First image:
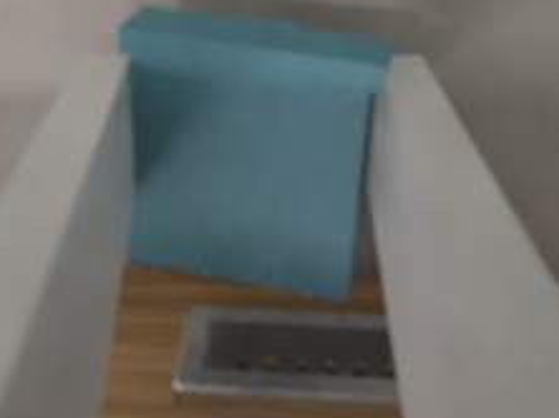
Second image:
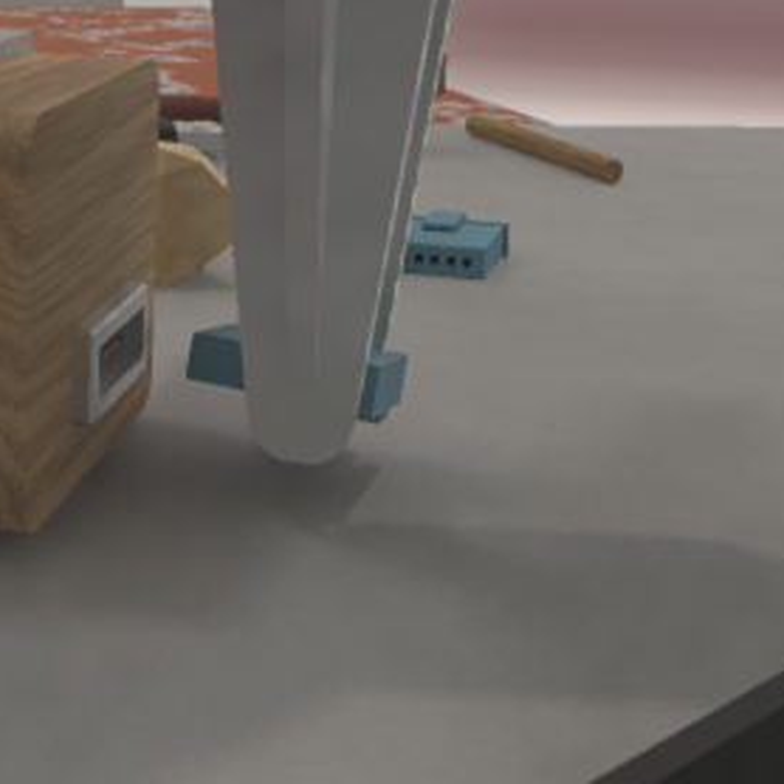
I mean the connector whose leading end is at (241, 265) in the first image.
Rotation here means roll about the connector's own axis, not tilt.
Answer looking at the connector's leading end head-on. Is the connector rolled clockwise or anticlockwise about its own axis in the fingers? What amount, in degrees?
anticlockwise, 15°
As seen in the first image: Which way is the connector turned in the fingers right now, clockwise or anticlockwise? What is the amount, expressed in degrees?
clockwise, 15°
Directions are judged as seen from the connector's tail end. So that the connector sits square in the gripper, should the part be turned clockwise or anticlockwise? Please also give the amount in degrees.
anticlockwise, 15°
